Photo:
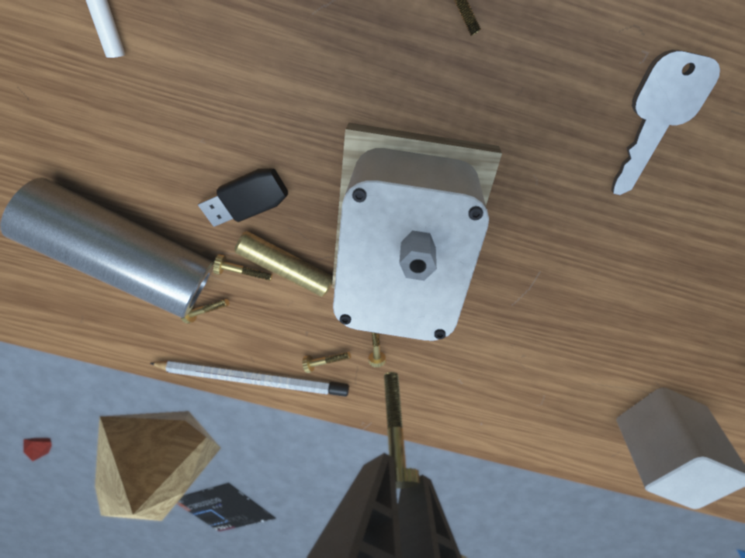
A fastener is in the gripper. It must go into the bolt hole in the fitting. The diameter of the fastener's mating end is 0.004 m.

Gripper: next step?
Tilt the fastener's rear end 8 degrees left and 20 degrees toward the camera, pivoting on its tip. Move the fastener 6.2 mm right and 8.4 mm toward the camera. Then push it straight in.

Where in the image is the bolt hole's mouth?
[417, 266]

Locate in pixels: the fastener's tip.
[391, 374]

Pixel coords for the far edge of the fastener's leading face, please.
[390, 377]

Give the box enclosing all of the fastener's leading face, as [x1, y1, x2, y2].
[383, 371, 398, 377]

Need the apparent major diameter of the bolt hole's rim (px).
17 px

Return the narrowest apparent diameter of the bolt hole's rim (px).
14 px

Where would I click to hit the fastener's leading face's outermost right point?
[398, 374]

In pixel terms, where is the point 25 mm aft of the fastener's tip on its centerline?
[398, 476]

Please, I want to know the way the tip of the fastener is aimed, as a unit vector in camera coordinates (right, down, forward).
[-0.05, -0.82, 0.57]

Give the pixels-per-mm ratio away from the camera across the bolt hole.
2.6

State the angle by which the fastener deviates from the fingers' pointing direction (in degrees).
21 degrees

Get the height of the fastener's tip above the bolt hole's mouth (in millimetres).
39.2 mm

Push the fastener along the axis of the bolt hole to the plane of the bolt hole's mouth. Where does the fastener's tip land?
[398, 286]

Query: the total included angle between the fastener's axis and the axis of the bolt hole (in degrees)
21 degrees
